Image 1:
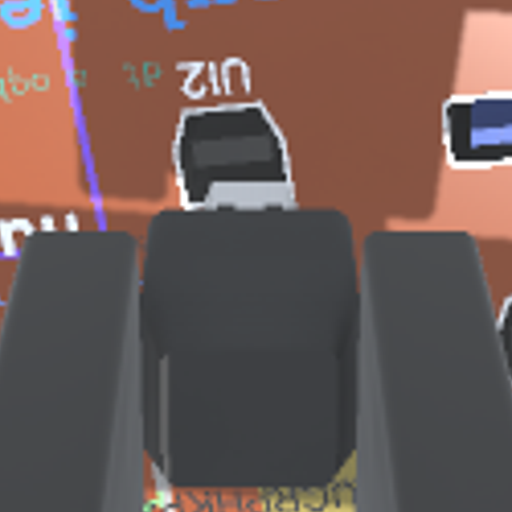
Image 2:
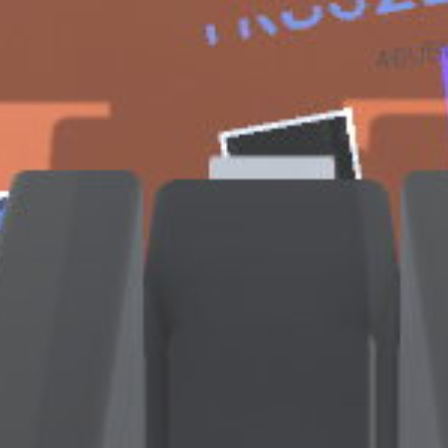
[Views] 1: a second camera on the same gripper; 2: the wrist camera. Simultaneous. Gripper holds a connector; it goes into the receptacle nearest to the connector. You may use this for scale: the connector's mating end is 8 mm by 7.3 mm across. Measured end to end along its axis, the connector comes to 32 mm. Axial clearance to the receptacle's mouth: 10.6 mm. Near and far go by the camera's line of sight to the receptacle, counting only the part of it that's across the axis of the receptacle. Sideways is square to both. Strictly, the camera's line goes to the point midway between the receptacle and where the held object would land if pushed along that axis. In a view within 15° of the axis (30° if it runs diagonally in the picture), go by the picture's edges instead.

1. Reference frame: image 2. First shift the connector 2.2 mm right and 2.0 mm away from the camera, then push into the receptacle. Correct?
Not yet. Tilt the connector's tail end 8° right, pivoting on its tip. Turn it 9° counterclockwise, as seen from its tail end. Then make that move, and slide it straight in.
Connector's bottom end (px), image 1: (249, 225)
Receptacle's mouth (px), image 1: (230, 155)
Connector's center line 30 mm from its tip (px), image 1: (249, 406)
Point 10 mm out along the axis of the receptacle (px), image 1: (213, 209)
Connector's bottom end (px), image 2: (271, 209)
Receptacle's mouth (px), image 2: (294, 180)
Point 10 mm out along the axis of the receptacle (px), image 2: (314, 219)
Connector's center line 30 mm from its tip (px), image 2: (271, 398)
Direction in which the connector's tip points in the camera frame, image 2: [0.00, -0.16, 0.99]
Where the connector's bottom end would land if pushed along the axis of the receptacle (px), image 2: (253, 169)
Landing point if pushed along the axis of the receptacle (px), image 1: (265, 167)
